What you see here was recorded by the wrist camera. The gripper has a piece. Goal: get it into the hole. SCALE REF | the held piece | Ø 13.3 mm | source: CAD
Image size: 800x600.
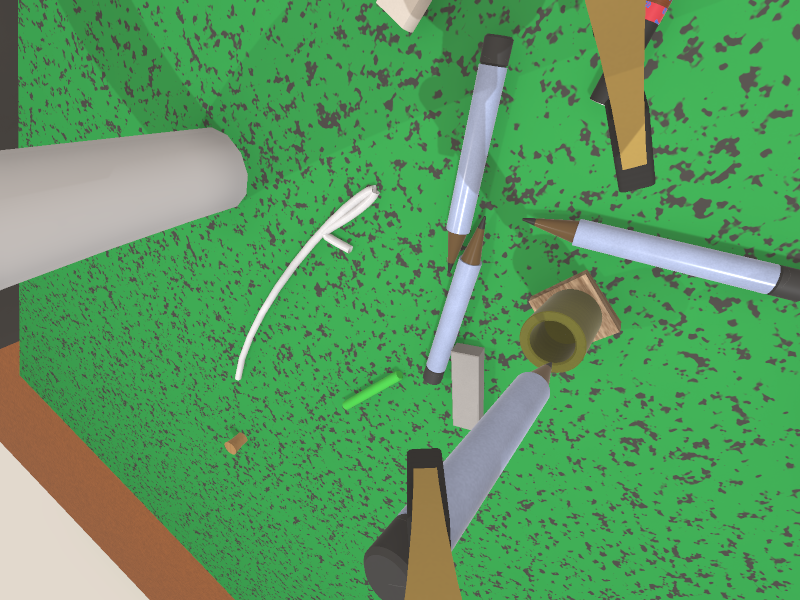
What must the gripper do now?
Move the piece 4.0 mm left and 2.7 mm up in the image. Then guide it straight in.
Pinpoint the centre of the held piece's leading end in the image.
[550, 363]
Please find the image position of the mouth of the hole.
[551, 342]
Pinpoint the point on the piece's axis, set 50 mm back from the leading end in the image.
[510, 417]
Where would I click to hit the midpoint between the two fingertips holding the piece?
[427, 505]
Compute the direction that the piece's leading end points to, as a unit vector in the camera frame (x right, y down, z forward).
[0.54, -0.23, 0.81]
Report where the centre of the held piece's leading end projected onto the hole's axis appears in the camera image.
[541, 355]
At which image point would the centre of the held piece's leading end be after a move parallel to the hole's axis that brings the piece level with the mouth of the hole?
[559, 350]
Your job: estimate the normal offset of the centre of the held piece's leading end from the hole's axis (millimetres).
4.8 mm
